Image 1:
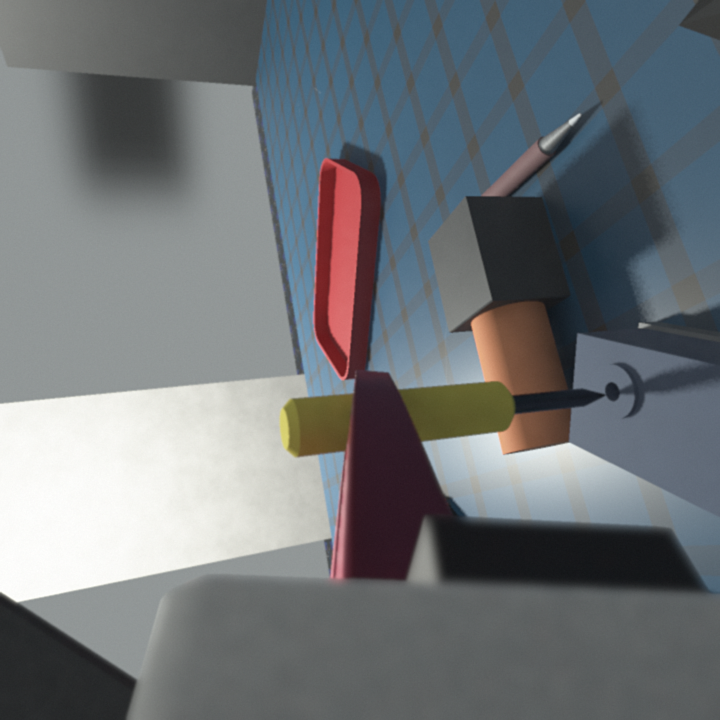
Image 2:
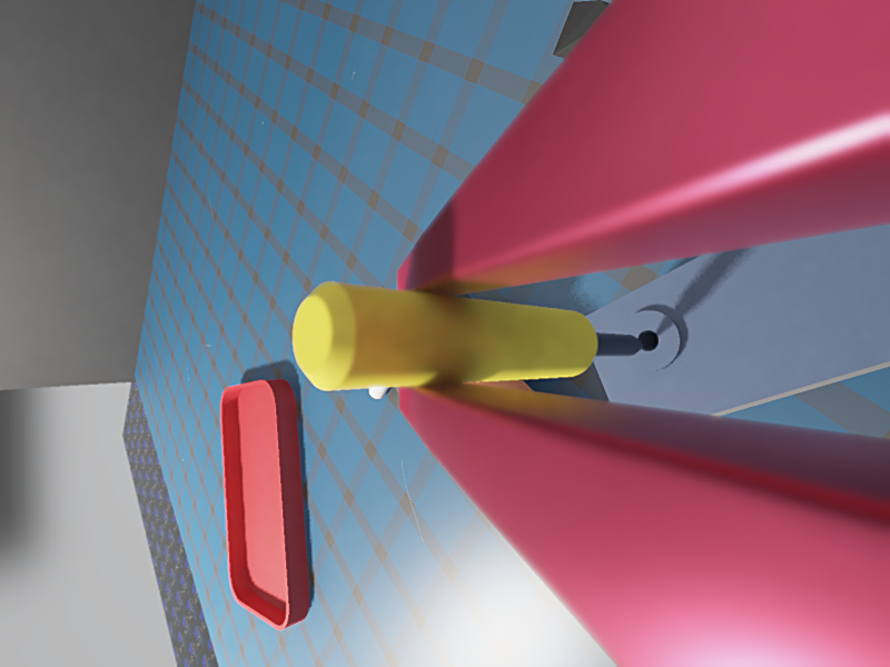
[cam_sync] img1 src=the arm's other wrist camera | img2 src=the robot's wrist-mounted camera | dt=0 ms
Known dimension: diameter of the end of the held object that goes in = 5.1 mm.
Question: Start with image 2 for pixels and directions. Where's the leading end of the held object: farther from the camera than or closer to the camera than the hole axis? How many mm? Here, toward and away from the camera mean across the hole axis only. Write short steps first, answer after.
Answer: Image 2: tip at (643, 345), hole at (647, 340)
Image 1: tip at (604, 395), hole at (612, 391)
Let g be the gap along the axis, d the offset away from image 2's camera, and s the offset downward in image 2
s ≈ 1.3 mm
In image 2 it looks 1.1 mm out along the axis: 0.39 g + 0.92 d - 0.01 s = 1.1
In image 1 it looks 2.2 mm out along the axis: 0.73 g + 0.51 d + 0.46 s = 2.2
Solving: g = 1.9 mm, d = 0.4 mm
Answer: 0.4 mm farther
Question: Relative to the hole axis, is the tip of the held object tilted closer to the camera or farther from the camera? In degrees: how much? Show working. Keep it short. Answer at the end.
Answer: If it were straight, the held object would be seen about 24° from end-on
It's seen about 24° from end-on
Its rear end leans 24 - 24 = 0°
Answer: 0 degrees
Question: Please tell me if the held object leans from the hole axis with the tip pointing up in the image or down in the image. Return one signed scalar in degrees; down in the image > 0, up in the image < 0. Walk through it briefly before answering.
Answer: Tip at (643, 345)
50 mm back along its center line: (522, 341)
If it were straight, that would be at (522, 350)
The difference has a component of 8.3 px up in the image
At about 5.56 px/mm, that's 8.3 / 5.56 = 1.5 mm
Its rear end leans asin(1.5 / 50) = 2° that way, so its tip points down in the image
Answer: 2
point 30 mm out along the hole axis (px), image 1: (522, 403)
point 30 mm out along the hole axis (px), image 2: (587, 341)
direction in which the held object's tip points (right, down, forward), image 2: [0.72, 0.03, 0.69]
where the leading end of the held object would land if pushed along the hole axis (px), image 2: (646, 345)
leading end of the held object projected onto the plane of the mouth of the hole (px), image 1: (609, 394)
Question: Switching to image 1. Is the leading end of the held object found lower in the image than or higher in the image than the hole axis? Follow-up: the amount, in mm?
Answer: 0.7 mm lower
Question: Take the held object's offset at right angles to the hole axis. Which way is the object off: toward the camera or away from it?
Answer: Away from the camera, 1.1 mm.
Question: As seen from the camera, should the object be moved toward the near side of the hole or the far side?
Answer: near
